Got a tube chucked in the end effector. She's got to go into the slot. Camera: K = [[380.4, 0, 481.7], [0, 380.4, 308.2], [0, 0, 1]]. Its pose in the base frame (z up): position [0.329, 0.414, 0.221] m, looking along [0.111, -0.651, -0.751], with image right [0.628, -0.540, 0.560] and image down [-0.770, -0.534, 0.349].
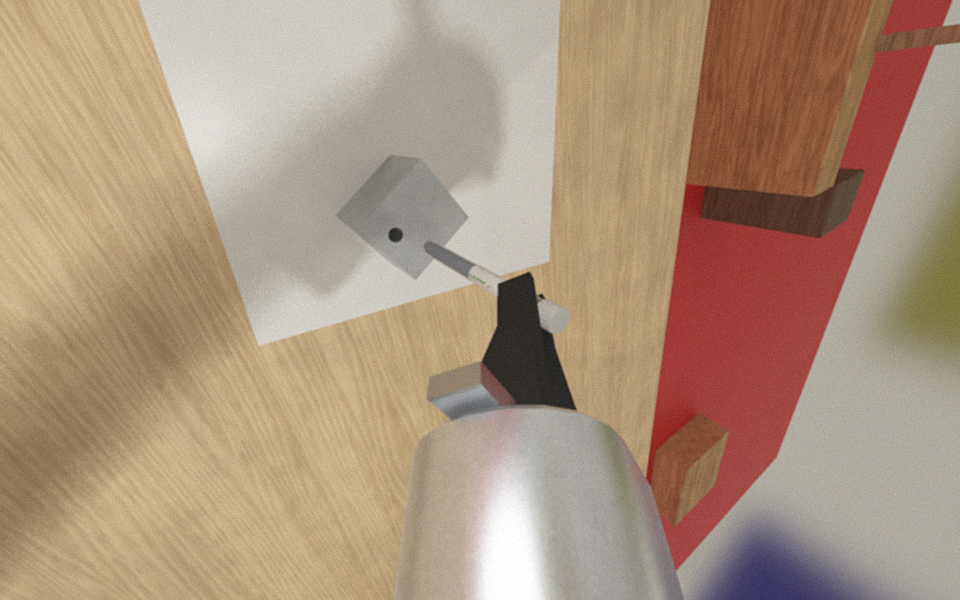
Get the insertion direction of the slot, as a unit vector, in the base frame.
[0.00, 0.00, -1.00]
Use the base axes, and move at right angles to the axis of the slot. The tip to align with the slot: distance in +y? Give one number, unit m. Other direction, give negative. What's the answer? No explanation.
0.0015
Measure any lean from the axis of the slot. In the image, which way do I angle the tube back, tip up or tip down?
Tip down
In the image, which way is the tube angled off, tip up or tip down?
Tip up
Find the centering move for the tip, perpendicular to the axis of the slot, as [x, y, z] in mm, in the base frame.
[-3.2, 1.5, 0.0]
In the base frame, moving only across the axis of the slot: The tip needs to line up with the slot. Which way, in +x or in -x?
-x
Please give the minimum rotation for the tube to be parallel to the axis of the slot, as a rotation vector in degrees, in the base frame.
[-3, 1, 0]
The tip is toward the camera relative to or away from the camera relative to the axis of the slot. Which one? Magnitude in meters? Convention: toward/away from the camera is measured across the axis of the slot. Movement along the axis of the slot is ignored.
Away, 0.0023 m
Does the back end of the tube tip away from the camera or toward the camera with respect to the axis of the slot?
Away
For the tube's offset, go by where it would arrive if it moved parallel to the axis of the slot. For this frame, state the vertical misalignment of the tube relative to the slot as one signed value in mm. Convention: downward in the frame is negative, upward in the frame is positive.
+2.6 mm
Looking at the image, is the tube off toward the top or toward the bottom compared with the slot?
It's off toward the top of the image.
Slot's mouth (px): (395, 235)
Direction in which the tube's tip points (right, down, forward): [-0.57, -0.39, 0.72]
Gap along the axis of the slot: 0.0306 m
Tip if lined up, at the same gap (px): (418, 246)
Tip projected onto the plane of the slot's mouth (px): (400, 232)
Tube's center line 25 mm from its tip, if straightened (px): (446, 255)
